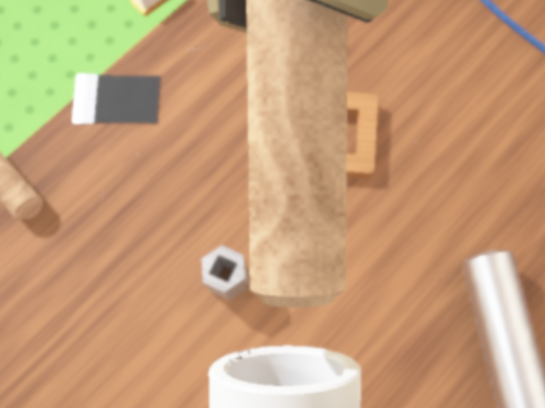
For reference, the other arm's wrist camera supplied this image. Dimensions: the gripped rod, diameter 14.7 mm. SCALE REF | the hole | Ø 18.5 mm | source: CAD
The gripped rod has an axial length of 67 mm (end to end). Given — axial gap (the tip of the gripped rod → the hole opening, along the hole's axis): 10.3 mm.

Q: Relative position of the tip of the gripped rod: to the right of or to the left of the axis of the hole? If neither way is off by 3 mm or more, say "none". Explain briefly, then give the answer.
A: Leading end at [297, 300], hole at [285, 365]
Gap along the axis ≈ 10.3 mm
Pushed straight in, it lands at [298, 365]
Its miss has a component of 12.4 px right
Scale that way ≈ 6.37 px/mm
Offset = 12.4 / 6.37 = 1.9 mm
=> none
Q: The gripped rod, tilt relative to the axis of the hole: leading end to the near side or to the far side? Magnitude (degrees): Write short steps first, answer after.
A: If it were straight, the gripped rod would be seen about 79° from end-on
It's seen about 79° from end-on
Its back end leans 79 - 79 = 0°
=> 0 degrees
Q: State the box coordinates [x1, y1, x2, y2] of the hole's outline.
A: [226, 350, 344, 385]
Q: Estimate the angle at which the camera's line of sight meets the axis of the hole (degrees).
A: 73 degrees
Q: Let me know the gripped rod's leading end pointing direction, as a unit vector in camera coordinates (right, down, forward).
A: [0.00, 0.99, 0.12]
